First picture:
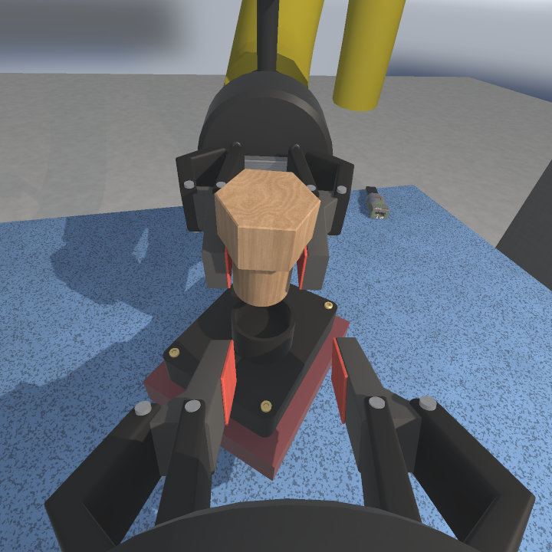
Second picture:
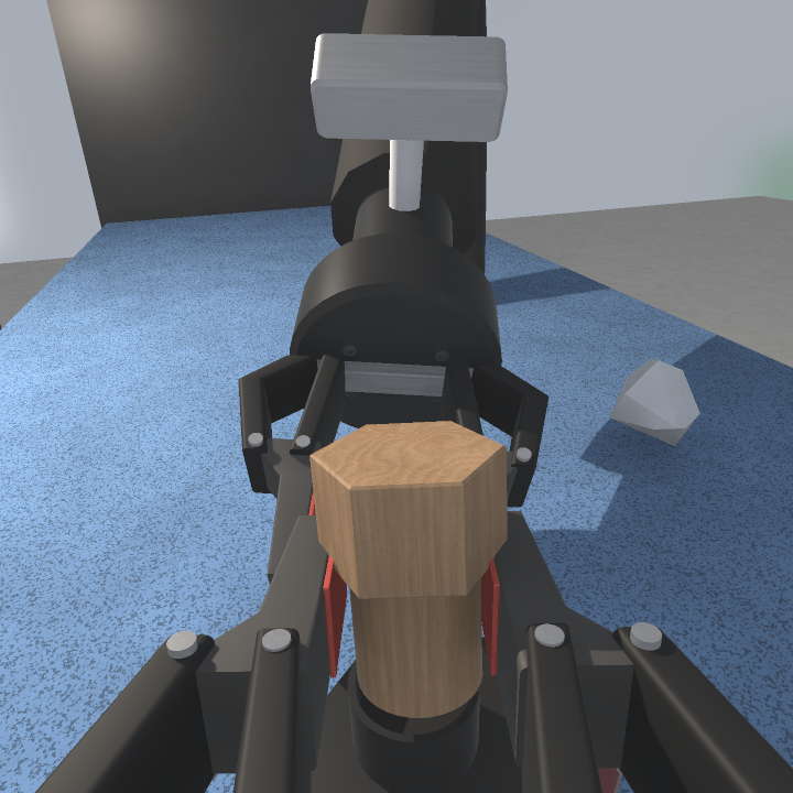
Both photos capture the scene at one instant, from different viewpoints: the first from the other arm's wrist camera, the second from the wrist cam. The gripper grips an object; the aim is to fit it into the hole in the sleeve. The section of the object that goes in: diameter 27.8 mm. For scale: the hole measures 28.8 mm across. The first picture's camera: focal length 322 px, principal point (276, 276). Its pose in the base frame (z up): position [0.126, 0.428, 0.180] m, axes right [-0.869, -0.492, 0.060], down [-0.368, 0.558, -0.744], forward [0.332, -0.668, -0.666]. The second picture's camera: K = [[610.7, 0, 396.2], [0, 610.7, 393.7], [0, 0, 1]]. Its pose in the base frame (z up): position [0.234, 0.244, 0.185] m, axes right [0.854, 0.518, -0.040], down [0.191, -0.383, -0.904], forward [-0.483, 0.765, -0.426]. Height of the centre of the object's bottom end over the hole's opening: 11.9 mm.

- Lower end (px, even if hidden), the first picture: (261, 285)
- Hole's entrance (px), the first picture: (263, 315)
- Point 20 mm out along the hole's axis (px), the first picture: (265, 286)
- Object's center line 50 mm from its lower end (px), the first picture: (267, 205)
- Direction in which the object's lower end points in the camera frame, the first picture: [-0.08, 0.63, 0.78]
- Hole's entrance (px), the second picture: (413, 680)
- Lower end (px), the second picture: (420, 676)
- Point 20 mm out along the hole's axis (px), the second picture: (411, 619)
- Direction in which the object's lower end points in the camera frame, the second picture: [0.06, 0.96, 0.27]
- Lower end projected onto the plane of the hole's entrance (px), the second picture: (421, 712)
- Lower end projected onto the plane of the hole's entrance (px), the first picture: (260, 302)
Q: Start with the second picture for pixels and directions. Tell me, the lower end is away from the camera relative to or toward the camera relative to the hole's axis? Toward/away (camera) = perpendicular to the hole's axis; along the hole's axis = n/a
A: Toward
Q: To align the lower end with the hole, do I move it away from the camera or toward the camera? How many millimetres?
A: Away, 9 mm
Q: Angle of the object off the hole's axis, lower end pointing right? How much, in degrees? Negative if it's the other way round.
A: 1
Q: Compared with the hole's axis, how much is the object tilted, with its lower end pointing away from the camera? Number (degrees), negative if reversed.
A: -9
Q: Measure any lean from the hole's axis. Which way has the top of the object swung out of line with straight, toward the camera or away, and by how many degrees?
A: Away from the camera, 9°
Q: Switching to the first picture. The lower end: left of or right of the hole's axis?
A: Left
